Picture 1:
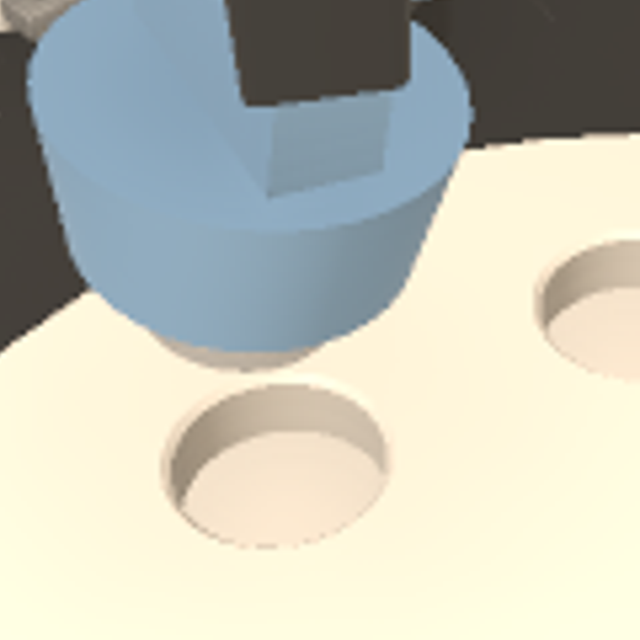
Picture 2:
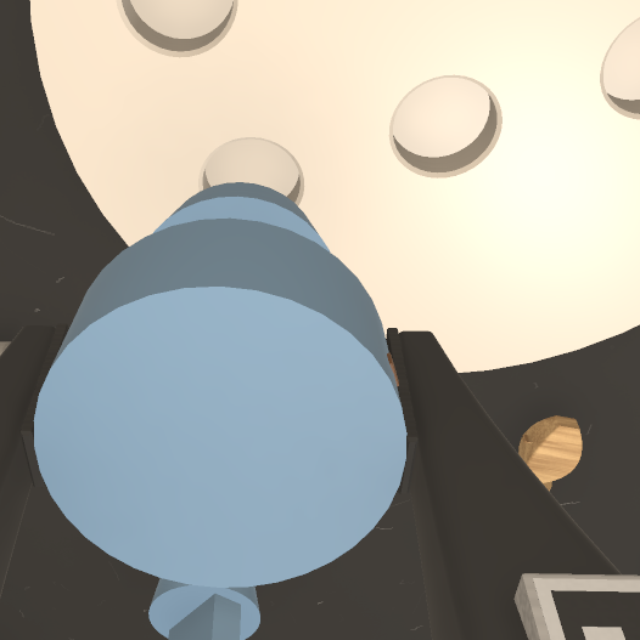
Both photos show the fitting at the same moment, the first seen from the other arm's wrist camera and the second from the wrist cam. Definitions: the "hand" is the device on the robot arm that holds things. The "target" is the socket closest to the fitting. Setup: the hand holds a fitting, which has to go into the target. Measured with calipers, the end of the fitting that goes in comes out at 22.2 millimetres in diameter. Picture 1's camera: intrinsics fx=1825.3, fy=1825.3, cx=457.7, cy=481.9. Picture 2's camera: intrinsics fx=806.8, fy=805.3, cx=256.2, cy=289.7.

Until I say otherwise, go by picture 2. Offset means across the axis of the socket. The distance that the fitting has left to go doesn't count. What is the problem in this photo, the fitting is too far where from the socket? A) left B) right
A
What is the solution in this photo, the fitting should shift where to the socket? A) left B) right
B
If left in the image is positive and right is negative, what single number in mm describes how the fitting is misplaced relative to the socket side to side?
+1.5 mm
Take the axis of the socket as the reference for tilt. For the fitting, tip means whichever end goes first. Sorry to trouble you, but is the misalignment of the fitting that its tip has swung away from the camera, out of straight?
Yes
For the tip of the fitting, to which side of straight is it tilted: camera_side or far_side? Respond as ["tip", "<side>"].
["tip", "far_side"]
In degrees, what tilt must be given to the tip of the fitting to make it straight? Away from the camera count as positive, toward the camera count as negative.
-9.8°
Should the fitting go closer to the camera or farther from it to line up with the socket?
Closer
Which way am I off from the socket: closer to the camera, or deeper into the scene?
Deeper into the scene.
